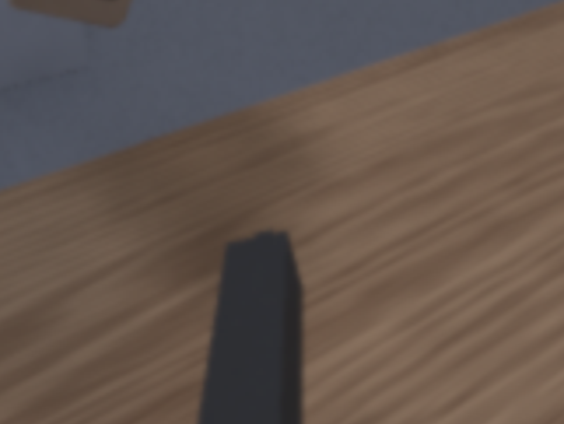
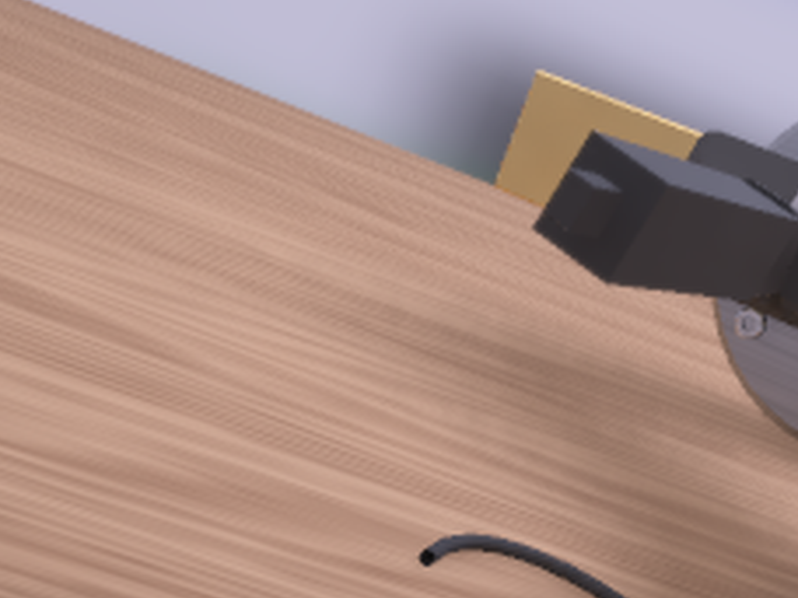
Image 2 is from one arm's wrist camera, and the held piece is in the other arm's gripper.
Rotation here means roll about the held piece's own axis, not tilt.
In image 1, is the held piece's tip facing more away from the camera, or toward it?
away
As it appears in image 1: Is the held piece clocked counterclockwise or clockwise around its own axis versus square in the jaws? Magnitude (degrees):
counterclockwise, 12 degrees
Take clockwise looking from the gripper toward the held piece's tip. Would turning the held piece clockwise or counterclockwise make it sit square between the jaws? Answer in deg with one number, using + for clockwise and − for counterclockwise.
12
